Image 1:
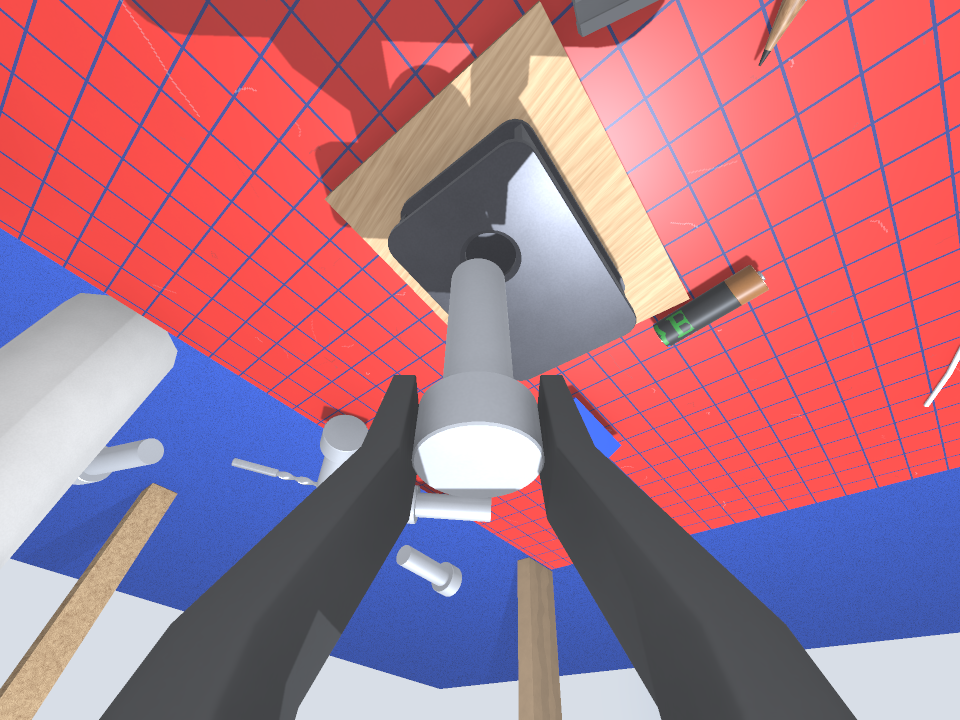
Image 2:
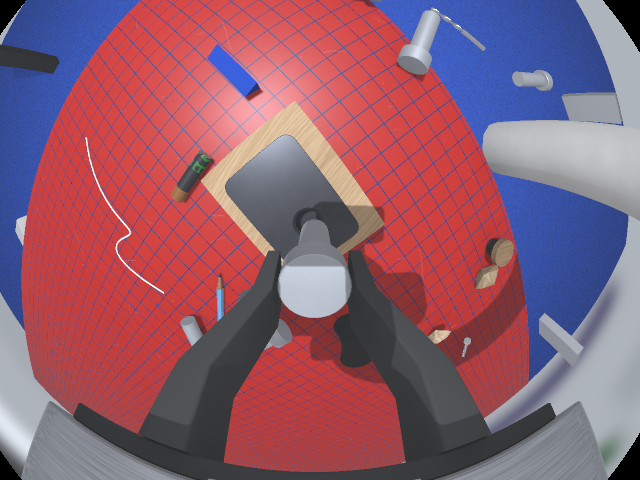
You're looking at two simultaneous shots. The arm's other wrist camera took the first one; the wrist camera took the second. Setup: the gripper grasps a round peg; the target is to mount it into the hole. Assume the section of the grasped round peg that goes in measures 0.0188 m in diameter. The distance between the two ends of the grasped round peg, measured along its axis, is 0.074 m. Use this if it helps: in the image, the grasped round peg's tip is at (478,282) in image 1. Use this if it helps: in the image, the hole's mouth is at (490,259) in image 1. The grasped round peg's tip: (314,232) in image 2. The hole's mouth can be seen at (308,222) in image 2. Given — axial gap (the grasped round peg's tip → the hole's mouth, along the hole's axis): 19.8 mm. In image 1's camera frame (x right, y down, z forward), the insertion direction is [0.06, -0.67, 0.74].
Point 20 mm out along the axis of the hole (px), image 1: (488,287)

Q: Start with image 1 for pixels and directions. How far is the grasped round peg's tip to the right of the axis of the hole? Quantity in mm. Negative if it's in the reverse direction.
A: -3.7

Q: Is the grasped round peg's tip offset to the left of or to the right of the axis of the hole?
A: Left
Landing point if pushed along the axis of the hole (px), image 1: (481,254)
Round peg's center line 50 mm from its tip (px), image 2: (314,263)
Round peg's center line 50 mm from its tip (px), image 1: (478,385)
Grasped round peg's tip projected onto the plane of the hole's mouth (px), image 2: (313,224)
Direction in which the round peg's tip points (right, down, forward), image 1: [0.00, -0.68, 0.73]
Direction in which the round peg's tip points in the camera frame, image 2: [0.00, -0.33, 0.94]

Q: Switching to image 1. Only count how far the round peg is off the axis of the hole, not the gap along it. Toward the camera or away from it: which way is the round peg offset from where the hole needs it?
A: Toward

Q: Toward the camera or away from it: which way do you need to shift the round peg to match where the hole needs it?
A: Away
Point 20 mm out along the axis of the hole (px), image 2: (309,230)
